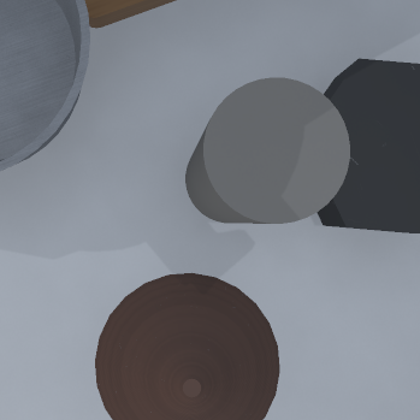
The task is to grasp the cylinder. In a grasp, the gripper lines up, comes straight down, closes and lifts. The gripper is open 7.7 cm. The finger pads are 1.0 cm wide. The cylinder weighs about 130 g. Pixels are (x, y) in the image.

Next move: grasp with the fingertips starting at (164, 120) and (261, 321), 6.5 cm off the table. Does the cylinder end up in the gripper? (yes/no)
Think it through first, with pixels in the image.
Way in: clear.
The fingers overlap it by 5.3 cm from their tips.
They meet a corner or a slope.
That's too steep for friction to hold.
Answer: no
